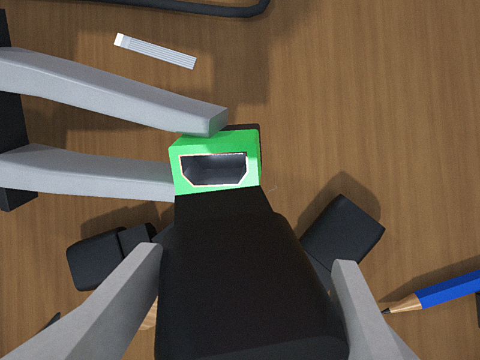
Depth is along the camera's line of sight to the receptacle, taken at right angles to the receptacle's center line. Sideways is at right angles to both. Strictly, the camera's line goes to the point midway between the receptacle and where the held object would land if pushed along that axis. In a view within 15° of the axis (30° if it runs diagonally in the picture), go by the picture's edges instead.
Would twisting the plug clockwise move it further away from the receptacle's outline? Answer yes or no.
Yes
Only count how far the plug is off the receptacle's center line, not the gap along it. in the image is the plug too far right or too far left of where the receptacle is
too far right
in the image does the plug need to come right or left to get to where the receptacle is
left
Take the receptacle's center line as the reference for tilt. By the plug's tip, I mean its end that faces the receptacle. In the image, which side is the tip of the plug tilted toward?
Left
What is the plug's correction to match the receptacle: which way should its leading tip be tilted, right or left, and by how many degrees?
Right, 15.3 degrees
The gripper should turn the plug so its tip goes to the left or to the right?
So the tip goes to the right.
